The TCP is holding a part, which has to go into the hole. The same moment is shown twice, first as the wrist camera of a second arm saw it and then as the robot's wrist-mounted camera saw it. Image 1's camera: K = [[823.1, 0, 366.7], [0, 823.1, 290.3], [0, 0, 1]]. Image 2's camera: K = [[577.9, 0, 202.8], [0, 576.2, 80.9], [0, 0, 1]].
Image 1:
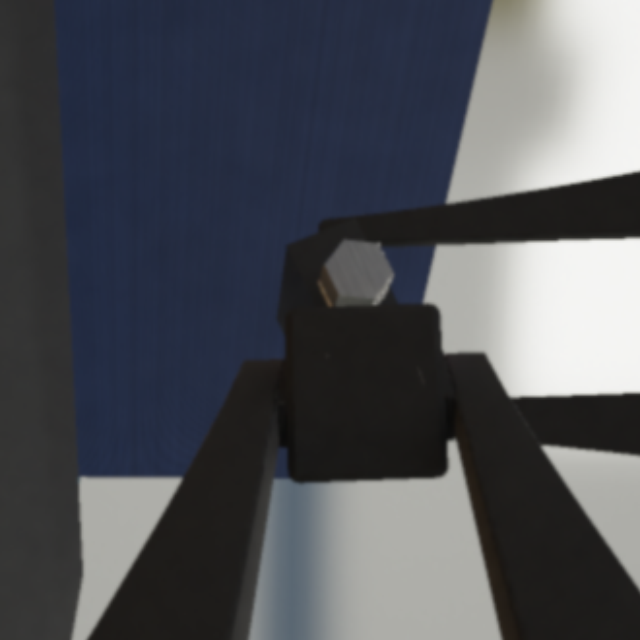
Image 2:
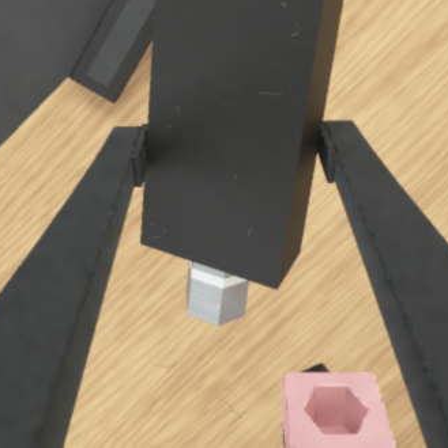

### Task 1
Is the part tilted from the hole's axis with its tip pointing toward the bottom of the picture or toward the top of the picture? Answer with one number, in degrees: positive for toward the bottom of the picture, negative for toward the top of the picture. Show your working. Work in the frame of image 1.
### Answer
Tip at (359, 269)
20 mm back along its center line: (349, 297)
If it were straight, that would be at (359, 286)
The difference has a component of 11.6 px toward the bottom of the picture
At about 3.99 px/mm, that's 11.6 / 3.99 = 2.9 mm
Its tail end leans asin(2.9 / 20) = 8° that way, so its tip points toward the top of the picture
Answer: -8

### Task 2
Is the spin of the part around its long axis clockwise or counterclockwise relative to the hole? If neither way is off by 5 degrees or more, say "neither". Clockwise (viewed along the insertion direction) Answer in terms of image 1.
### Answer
Clockwise

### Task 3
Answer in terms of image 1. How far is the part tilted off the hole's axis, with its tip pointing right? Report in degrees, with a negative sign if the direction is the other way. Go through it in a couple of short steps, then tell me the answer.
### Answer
Tip at (359, 269)
20 mm back along its center line: (349, 297)
If it were straight, that would be at (359, 286)
The difference has a component of 10.3 px left
At about 4.06 px/mm, that's 10.3 / 4.06 = 2.5 mm
Its tail end leans asin(2.5 / 20) = 7° that way, so its tip points right
Answer: 7

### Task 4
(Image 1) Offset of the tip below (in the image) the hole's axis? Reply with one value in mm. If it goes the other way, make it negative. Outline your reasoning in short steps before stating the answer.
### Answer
Tip at (359, 269), hole at (365, 399)
Gap along the axis ≈ 33.7 mm
Pushed straight in, it lands at (357, 229)
Its miss has a component of 170.0 px toward the top of the picture
Scale that way ≈ 5.51 px/mm
Offset = 170.0 / 5.51 = 30.9 mm
Answer: -30.9
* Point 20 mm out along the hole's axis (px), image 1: (366, 405)
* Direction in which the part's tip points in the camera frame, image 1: [0.13, -0.33, -0.94]
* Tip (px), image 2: (214, 306)
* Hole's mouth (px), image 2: (335, 407)
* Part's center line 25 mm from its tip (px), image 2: (225, 214)
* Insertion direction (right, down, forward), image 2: [0.05, 0.94, 0.34]
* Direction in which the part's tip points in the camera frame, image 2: [-0.10, 0.97, 0.22]
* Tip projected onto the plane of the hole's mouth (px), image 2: (219, 406)

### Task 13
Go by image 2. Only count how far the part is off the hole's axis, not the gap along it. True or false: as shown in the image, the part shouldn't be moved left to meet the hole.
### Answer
True

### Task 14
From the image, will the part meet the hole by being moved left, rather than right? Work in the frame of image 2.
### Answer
No
